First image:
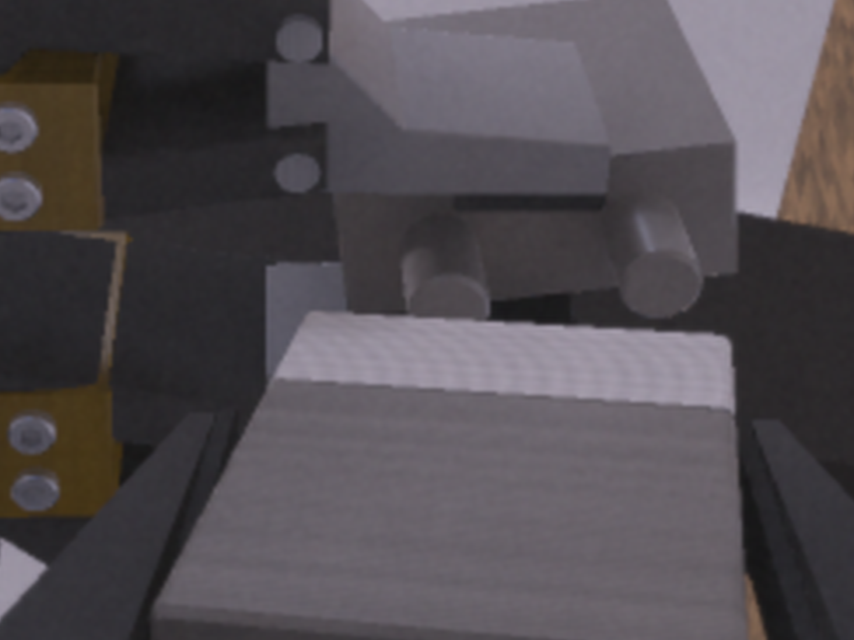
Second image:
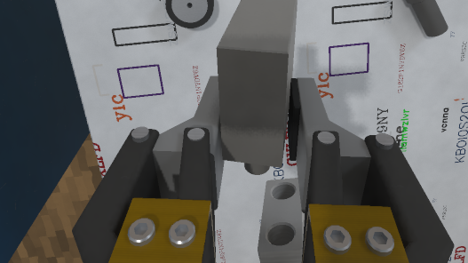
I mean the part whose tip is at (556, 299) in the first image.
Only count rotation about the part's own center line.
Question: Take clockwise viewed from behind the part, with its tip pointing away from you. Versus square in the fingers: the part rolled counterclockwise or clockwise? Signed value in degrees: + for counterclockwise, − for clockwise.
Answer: -7
